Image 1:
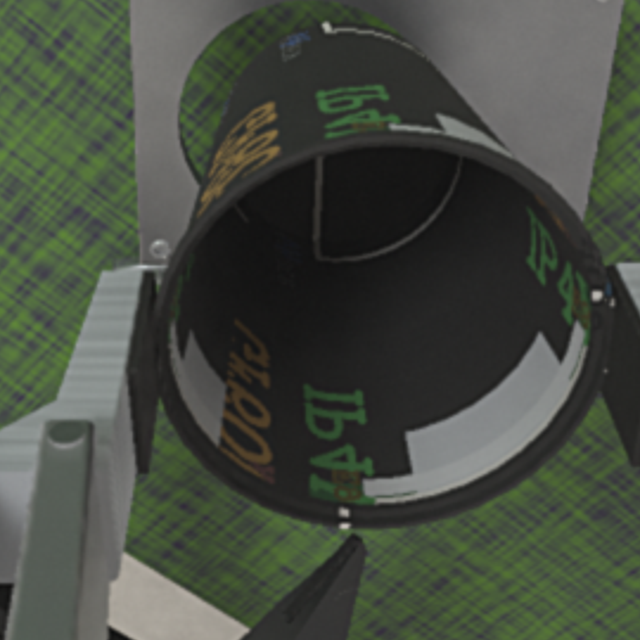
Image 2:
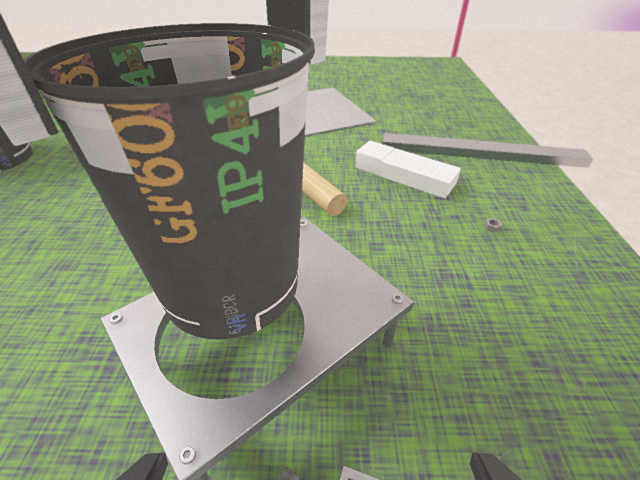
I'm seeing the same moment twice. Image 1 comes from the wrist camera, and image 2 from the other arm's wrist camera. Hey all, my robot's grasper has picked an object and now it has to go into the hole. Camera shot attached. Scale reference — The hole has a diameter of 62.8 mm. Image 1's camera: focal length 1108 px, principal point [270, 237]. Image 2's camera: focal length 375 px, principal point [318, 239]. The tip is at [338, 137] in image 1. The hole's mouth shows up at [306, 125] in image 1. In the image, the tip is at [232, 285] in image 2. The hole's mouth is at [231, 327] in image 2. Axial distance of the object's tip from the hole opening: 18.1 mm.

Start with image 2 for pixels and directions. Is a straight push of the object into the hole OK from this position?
No. Tilt the object's rear end 3.1 degrees to the near side, pivoting on its tip. Move the object 4.2 mm left and 6.9 mm to the near side. Then push it straight in.
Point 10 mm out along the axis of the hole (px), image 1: [308, 142]
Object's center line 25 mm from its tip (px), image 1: [347, 182]
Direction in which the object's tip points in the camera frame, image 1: [-0.02, -0.45, 0.89]
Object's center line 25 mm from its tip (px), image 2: [221, 237]
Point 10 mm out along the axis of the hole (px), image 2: [227, 312]
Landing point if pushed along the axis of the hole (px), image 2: [238, 312]
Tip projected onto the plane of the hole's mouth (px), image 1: [333, 106]
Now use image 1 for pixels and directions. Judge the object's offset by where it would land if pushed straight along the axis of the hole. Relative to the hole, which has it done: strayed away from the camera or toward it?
toward
